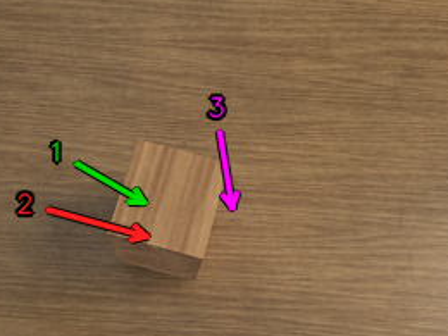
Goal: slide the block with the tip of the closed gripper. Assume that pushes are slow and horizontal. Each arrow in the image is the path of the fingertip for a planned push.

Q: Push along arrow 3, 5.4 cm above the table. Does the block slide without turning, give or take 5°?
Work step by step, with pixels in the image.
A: The push goes from (219, 132) to (232, 207).
In the image, it goes mostly down.
The center of mass is at (168, 216). Projected to the push's height, it's at (169, 202).
The push's line passes right of the center of mass.
Pushing down, right of the center of mass, turns it clockwise.
Answer: No.
